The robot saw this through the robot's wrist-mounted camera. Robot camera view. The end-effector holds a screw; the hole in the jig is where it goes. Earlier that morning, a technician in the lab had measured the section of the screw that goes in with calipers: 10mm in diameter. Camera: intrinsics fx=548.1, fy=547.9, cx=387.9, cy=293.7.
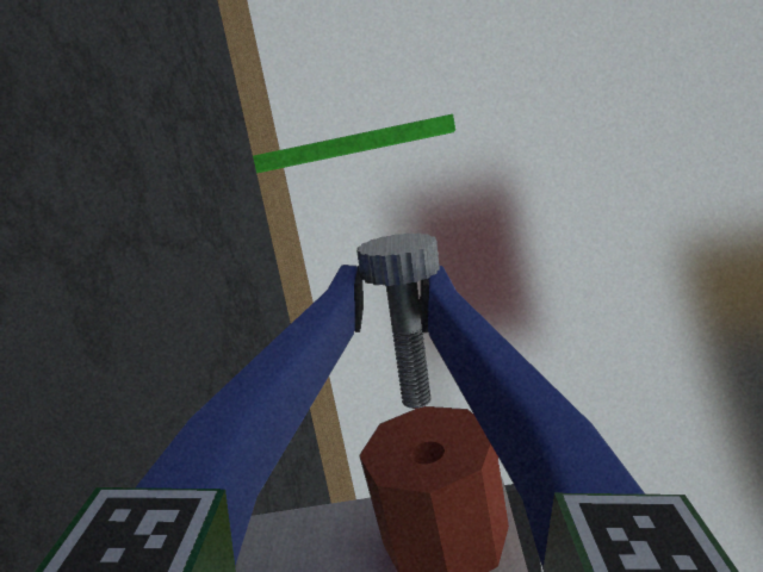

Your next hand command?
Swing the screw's back end 4 degrees to the left, pivoting on its tip. Move the screw 4.4 mm toward the viewer. Then push it straight in.
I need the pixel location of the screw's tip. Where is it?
[416, 401]
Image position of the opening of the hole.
[427, 452]
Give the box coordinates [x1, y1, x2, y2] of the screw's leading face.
[402, 393, 431, 409]
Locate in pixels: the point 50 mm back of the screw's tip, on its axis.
[397, 256]
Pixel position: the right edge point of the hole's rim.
[444, 449]
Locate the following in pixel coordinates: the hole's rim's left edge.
[411, 456]
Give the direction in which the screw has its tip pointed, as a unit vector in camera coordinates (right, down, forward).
[0.13, 0.93, 0.34]
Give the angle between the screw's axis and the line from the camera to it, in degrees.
59 degrees
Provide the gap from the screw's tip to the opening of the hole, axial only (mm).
17.7 mm
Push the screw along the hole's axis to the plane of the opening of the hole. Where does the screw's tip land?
[426, 444]
